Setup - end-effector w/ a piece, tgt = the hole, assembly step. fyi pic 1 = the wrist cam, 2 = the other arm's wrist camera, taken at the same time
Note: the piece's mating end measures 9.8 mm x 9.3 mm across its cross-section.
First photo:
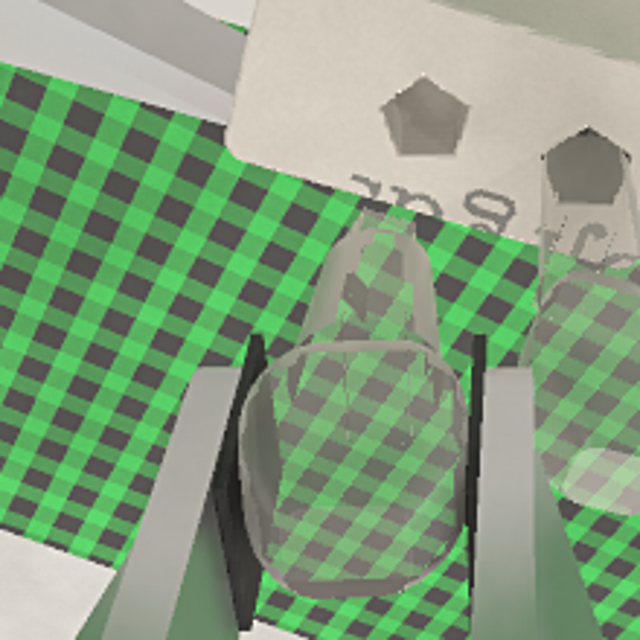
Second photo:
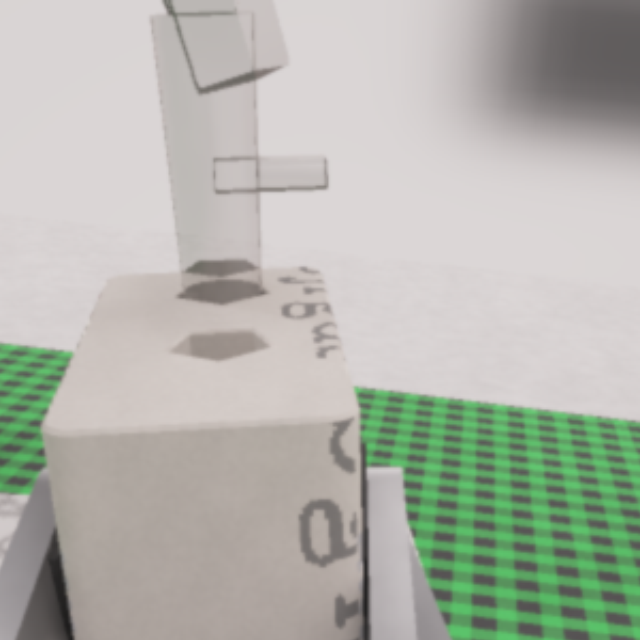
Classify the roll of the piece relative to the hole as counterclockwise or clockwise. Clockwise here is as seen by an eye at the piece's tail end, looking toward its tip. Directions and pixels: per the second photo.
counterclockwise

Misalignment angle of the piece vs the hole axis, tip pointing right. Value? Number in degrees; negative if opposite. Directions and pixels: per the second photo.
14

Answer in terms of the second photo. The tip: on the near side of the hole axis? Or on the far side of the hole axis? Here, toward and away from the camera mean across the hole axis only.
near side

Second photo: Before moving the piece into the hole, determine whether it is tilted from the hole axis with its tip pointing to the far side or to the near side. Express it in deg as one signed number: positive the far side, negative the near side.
1
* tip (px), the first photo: [380, 247]
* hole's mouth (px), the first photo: [425, 121]
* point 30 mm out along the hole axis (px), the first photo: [413, 239]
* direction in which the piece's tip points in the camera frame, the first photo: [-0.06, -0.40, 0.91]
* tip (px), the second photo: [239, 79]
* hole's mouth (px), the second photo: [219, 343]
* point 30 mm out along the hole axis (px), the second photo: [196, 44]
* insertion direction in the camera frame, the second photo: [0.02, 0.90, 0.44]
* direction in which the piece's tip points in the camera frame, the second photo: [0.26, 0.84, 0.47]
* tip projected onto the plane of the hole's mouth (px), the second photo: [256, 349]
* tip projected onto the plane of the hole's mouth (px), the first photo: [395, 141]

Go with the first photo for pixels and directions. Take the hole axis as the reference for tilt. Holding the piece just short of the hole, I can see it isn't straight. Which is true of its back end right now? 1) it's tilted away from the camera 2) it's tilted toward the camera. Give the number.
2

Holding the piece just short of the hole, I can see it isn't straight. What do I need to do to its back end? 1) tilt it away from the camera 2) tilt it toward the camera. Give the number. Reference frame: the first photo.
1
